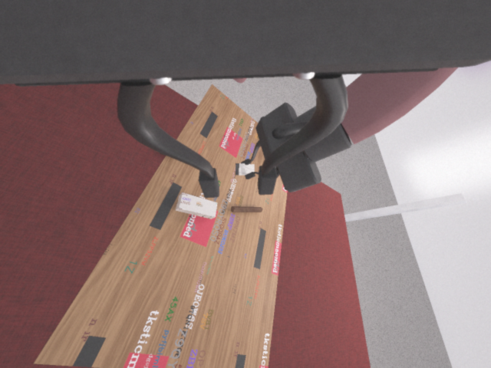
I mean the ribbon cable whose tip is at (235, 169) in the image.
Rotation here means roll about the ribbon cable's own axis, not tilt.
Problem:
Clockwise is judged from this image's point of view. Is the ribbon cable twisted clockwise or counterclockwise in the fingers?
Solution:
Clockwise

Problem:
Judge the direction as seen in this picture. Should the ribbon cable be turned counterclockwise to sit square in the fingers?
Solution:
Yes
